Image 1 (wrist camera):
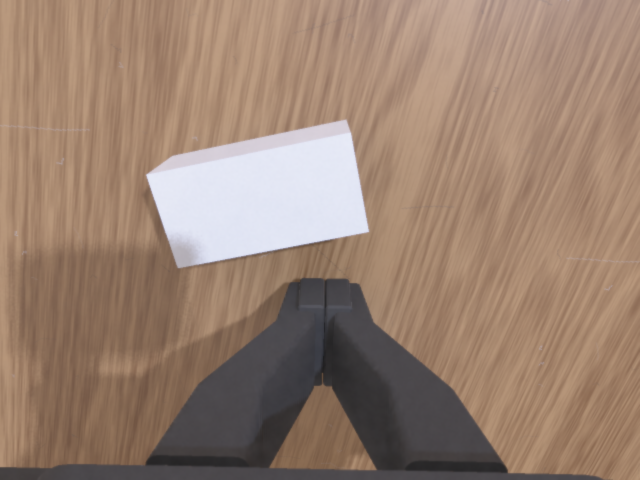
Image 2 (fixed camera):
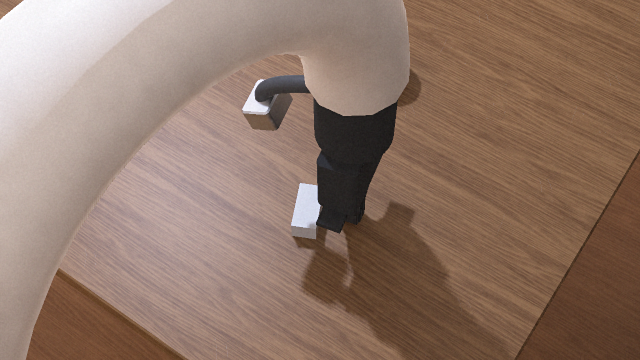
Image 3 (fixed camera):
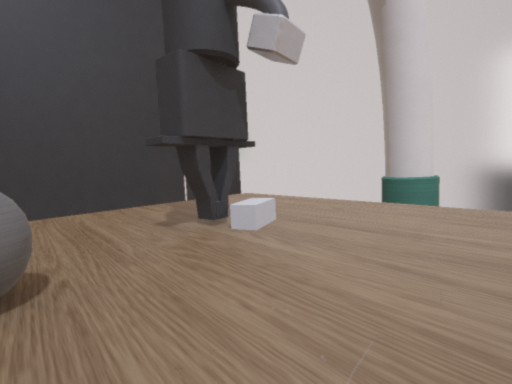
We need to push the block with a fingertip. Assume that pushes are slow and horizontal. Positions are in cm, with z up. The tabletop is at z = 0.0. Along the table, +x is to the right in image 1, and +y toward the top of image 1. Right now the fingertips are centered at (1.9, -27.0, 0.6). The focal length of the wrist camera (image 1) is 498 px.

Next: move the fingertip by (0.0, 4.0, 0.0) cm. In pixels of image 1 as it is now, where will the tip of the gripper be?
(323, 175)

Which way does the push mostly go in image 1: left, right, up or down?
up

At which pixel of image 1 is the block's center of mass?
(264, 191)

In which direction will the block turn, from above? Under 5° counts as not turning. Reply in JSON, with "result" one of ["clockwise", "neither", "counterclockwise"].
{"result": "counterclockwise"}

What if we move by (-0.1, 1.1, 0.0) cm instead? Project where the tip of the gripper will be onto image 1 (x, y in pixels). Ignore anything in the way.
(321, 280)

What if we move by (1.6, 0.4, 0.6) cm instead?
(383, 313)

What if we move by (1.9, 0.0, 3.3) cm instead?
(412, 392)

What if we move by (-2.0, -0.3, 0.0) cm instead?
(251, 326)
